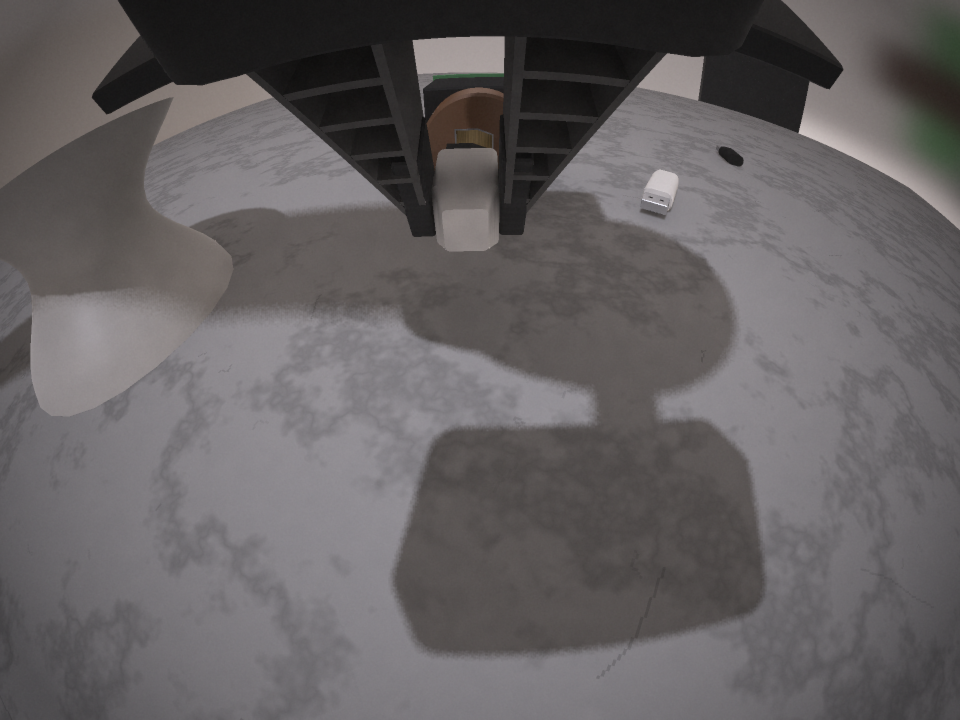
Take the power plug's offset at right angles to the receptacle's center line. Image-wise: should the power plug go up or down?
Down
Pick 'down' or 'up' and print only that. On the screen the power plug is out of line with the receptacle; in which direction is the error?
up
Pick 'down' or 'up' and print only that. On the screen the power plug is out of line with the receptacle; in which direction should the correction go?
down
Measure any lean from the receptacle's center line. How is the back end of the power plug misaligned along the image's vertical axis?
Tilted down
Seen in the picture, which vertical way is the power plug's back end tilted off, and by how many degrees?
Down, 12°
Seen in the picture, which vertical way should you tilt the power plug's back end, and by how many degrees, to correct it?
Up, 12°
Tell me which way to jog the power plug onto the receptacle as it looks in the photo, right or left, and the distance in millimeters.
Right, 1.3 millimeters
